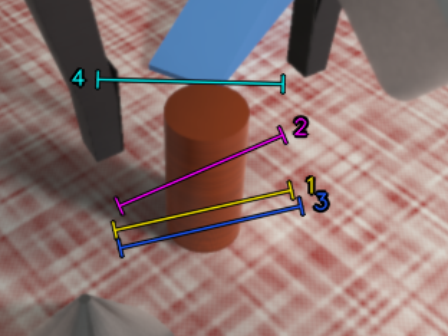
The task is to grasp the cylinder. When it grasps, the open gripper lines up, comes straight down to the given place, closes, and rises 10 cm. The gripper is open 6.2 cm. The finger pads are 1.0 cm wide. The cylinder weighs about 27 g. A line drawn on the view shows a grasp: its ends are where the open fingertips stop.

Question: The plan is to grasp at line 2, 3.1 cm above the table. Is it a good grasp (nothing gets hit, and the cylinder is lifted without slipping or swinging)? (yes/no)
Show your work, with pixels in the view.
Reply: Open fingertips: [119, 206] and [282, 135]
Way in: clear.
The fingers overlap it by 2.3 cm from their tips.
Width at the pads: 2.5 cm
Once gripped, the pads press on it head-on.
Weight: about 27 g
Center of mass: [204, 170], 0.2 cm horizontally from the middle of where it's gripped
The pads can hold that.
Answer: yes
